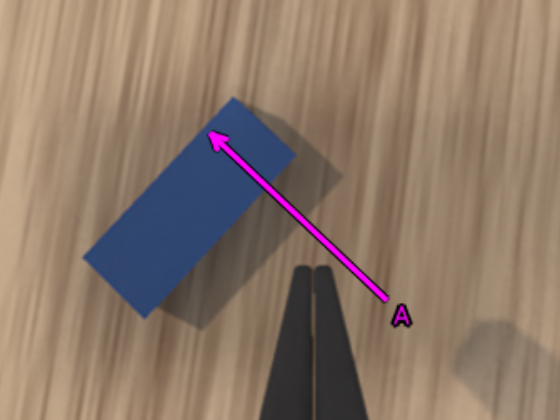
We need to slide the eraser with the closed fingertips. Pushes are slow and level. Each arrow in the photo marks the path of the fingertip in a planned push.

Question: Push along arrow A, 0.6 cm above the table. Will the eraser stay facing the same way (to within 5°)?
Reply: No.
